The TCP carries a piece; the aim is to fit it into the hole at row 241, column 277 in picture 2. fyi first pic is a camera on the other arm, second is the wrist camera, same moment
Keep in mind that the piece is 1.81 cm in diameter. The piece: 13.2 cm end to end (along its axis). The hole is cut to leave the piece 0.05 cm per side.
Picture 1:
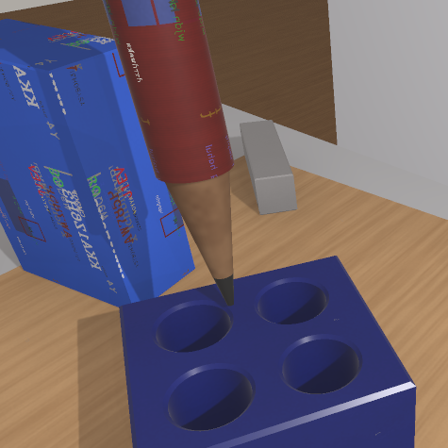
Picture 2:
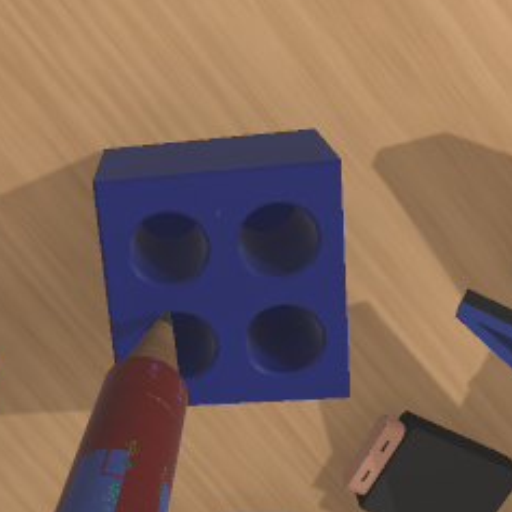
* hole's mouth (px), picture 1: [320, 362]
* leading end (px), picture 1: [230, 304]
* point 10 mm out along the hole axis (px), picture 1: [317, 332]
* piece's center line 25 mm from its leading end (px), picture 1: [209, 221]
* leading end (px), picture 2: [166, 313]
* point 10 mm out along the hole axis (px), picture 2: [283, 255]
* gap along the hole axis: 0.002 m
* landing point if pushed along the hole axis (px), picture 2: [166, 310]
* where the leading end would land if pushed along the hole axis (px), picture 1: [232, 310]
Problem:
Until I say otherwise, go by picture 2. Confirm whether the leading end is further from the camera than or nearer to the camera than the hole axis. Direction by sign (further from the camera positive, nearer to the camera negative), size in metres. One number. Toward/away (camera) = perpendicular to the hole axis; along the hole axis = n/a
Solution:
0.014
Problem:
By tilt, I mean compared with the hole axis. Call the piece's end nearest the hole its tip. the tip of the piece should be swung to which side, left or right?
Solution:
left
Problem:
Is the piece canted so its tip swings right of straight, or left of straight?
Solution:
Right
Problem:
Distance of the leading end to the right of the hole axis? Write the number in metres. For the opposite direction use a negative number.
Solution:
-0.030
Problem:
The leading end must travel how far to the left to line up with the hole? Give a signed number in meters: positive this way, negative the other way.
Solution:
-0.030
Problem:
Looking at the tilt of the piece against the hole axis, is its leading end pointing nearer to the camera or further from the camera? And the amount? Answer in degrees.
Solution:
nearer, 1 degree
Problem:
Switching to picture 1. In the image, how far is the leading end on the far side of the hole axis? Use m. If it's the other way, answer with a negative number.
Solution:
0.026
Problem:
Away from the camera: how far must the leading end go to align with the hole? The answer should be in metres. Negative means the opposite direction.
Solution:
-0.026
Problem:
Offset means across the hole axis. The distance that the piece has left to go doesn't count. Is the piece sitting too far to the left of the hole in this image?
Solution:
Yes
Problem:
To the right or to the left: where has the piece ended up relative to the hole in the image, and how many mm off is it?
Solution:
To the left, 20 mm
